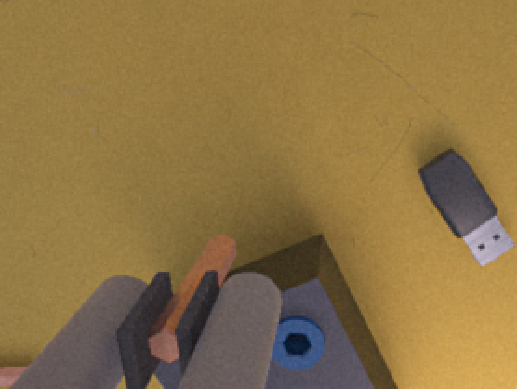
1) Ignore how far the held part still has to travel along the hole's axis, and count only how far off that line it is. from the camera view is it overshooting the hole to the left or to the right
to the left
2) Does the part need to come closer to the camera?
No.
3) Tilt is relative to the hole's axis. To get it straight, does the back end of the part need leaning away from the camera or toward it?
Toward the camera
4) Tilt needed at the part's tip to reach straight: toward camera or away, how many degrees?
Away, 2°
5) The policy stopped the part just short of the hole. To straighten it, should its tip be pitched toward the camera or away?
Its tip should be pitched away from the camera.
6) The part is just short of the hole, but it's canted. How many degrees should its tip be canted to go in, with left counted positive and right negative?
+2°
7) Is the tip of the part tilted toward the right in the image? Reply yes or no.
yes
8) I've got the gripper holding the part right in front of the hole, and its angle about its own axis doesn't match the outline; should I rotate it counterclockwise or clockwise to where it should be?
Rotate it 22° counterclockwise.
